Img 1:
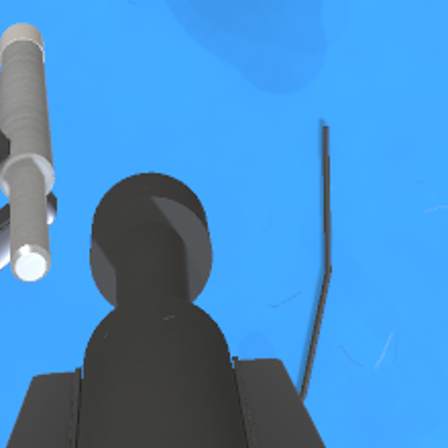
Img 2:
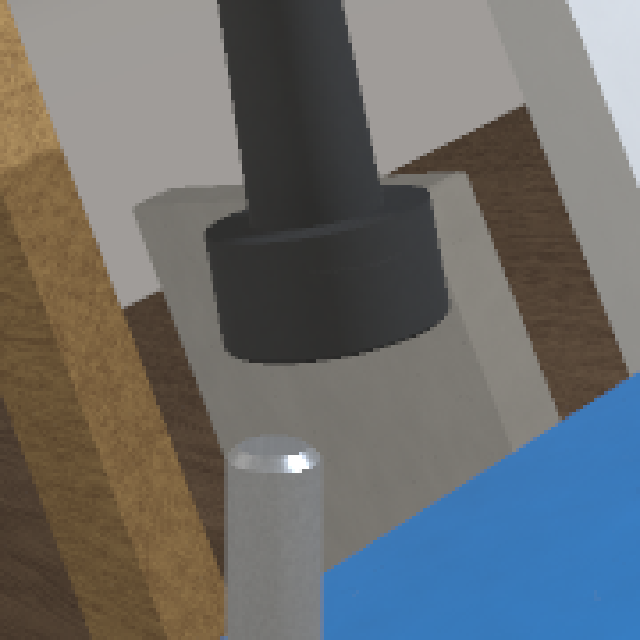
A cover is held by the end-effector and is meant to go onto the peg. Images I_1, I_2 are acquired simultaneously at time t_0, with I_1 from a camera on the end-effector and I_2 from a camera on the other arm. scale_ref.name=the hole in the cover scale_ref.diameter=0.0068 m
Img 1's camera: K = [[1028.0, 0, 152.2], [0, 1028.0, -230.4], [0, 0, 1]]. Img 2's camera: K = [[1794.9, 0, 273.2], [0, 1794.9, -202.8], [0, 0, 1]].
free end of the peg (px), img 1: (30, 266)
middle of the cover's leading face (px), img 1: (149, 229)
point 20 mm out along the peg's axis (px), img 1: (34, 356)
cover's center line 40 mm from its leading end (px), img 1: (158, 387)
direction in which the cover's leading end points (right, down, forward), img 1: [-0.03, -0.01, 1.00]
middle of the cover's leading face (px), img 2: (337, 327)
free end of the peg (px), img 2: (273, 446)
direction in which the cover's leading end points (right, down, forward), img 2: [0.17, 0.98, -0.04]
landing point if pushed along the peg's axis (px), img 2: (337, 372)
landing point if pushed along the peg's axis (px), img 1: (146, 216)
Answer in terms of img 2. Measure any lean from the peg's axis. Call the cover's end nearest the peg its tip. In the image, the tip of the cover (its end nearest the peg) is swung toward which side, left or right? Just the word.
right
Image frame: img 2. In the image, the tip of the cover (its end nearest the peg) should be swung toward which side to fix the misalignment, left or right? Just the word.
left
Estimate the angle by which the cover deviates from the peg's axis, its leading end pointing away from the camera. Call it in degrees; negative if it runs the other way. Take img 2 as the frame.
1
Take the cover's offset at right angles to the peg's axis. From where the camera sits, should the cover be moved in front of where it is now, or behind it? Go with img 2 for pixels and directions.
in front
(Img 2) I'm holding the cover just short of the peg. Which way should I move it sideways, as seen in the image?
Left.
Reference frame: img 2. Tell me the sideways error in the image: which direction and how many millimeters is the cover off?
Right, 4.6 mm
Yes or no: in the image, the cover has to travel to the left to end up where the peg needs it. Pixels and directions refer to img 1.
Yes
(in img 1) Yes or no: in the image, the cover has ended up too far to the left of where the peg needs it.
No
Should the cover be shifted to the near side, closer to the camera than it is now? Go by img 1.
No
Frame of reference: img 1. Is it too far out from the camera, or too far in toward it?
Too far in toward the camera, 4.7 mm.
